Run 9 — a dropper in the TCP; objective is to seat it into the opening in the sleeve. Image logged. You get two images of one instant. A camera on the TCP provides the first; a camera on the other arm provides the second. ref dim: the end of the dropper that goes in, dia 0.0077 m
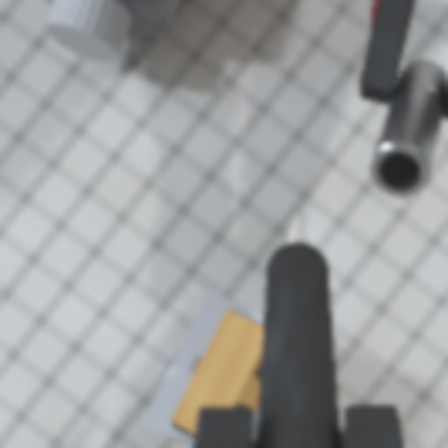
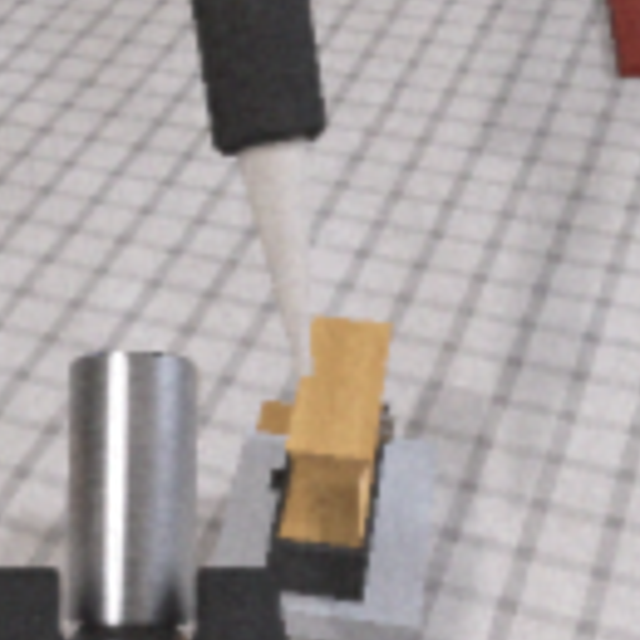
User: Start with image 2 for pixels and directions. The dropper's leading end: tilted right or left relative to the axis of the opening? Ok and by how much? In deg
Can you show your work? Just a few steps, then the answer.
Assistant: Leading end at (304, 376)
30 mm back along its center line: (264, 100)
If it were straight, that would be at (309, 112)
The difference has a component of 48.1 px left
At about 9.14 px/mm, that's 48.1 / 9.14 = 5.3 mm
Its back end leans asin(5.3 / 30) = 10° that way, so its leading end points right
Answer: right, 10°
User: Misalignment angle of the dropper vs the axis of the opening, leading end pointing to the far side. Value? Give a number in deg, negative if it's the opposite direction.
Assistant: +14
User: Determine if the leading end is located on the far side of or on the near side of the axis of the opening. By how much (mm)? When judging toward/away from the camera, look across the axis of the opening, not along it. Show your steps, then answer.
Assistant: Image 2: leading end at (304, 376), opening at (134, 362)
Image 1: leading end at (297, 218), opening at (399, 172)
Let g be the gap along the axis, d the offset away from image 2's camera, and s the offset to the right in image 2
s ≈ 18.0 mm
In image 2 it looks -1.1 mm out along the axis: 0.98 g - 0.18 d + 0.01 s = -1.1
In image 1 it looks 15.2 mm out along the axis: 0.52 g + 0.85 d - 0.04 s = 15.2
Solving: g = 1.9 mm, d = 17.6 mm
Answer: far side, 17.6 mm
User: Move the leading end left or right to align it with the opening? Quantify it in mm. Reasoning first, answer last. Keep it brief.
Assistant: Leading end at (304, 376), opening at (134, 362)
Gap along the axis ≈ 1.9 mm
Pushed straight in, it lands at (304, 392)
Its miss has a component of 170.0 px right
Scale that way ≈ 9.46 px/mm
Offset = 170.0 / 9.46 = 18.0 mm
Answer: left, 18.0 mm
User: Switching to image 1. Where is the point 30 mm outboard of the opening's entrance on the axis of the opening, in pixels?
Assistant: (376, 256)
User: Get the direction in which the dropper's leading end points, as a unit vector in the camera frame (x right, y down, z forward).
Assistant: [-0.02, -0.57, 0.82]
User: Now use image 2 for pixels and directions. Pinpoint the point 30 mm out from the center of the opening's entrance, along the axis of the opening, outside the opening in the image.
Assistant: (140, 66)
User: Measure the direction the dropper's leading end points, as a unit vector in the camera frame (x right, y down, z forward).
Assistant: [0.17, 0.96, 0.20]
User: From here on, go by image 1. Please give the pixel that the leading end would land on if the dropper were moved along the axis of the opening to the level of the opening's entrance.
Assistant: (299, 213)
